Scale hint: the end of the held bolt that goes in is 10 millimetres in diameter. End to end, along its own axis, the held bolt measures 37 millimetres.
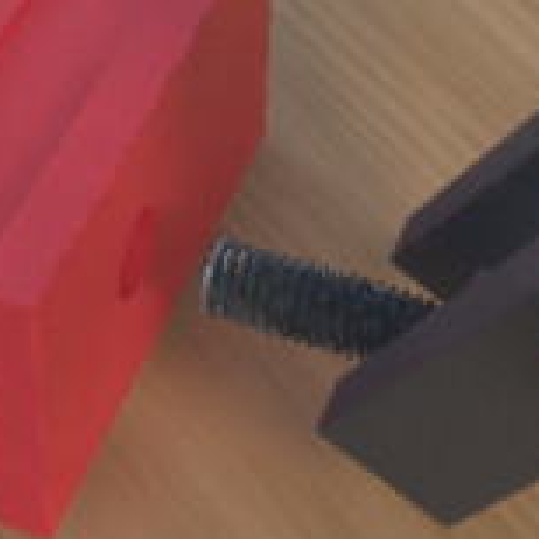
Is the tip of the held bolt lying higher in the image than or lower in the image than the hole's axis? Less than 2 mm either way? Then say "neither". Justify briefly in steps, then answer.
Tip at (213, 274), hole at (137, 253)
Gap along the axis ≈ 9.4 mm
Pushed straight in, it lands at (138, 253)
Its miss has a component of 0.4 px toward the top of the picture
Scale that way ≈ 8.57 px/mm
Offset = 0.4 / 8.57 = 0.0 mm
=> neither
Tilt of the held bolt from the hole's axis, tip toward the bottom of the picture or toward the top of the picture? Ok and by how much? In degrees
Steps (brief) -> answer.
Tip at (213, 274)
20 mm back along its center line: (377, 323)
If it were straight, that would be at (377, 322)
The difference has a component of 1.4 px toward the bottom of the picture
At about 8.76 px/mm, that's 1.4 / 8.76 = 0.2 mm
Its rear end leans asin(0.2 / 20) = 1° that way, so its tip points toward the top of the picture
=> Up, 1°
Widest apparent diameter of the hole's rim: 98 px
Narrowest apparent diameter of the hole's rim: 26 px
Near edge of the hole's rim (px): (124, 249)
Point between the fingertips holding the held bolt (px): (428, 365)
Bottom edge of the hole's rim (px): (123, 300)
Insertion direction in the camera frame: [-0.95, -0.28, 0.17]
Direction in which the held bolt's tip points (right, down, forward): [-0.94, -0.28, 0.17]
